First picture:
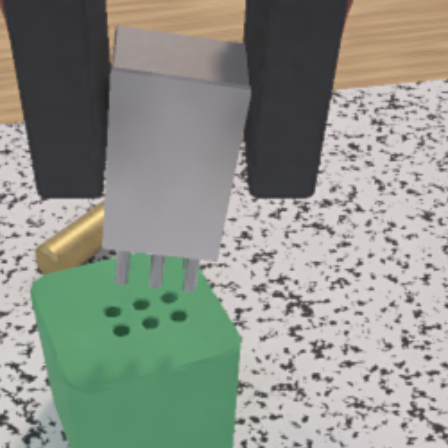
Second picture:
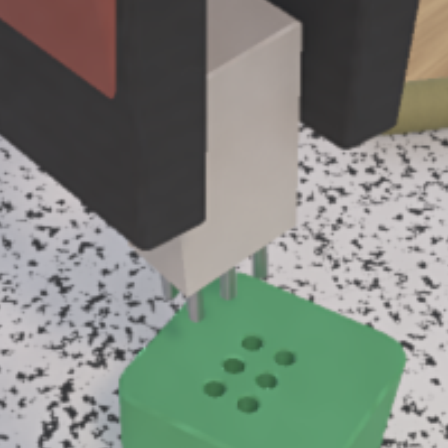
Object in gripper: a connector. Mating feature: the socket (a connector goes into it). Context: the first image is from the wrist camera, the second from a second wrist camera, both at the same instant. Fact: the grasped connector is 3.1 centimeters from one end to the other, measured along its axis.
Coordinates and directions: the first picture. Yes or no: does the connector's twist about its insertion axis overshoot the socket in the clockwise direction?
Yes
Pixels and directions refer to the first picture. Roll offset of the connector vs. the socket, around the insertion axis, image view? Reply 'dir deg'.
cw 20
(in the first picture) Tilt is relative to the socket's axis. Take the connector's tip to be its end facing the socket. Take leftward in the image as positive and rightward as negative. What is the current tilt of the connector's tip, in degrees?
8°
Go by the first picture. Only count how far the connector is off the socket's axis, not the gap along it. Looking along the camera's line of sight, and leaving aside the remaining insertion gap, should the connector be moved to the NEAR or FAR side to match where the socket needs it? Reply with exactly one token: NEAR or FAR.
FAR
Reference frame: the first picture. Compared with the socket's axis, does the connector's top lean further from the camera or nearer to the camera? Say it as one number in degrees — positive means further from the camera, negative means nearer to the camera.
-1
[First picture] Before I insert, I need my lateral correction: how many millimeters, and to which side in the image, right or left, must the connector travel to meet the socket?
2.0 mm, left
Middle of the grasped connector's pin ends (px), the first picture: [155, 273]
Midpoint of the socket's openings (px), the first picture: [145, 312]
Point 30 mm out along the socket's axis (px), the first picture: [134, 135]
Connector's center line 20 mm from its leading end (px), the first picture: [171, 144]
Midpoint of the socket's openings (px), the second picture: [250, 371]
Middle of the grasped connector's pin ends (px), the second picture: [215, 282]
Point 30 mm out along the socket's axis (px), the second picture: [274, 160]
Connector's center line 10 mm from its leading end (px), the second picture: [210, 216]
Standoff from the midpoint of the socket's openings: 11.9 mm
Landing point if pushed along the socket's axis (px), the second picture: [211, 355]
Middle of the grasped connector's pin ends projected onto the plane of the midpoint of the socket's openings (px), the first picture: [158, 334]
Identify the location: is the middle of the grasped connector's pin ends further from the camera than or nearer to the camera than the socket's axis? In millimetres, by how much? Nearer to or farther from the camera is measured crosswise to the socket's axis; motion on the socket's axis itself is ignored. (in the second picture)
2.4 mm further
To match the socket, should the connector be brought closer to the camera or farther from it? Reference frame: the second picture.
Closer
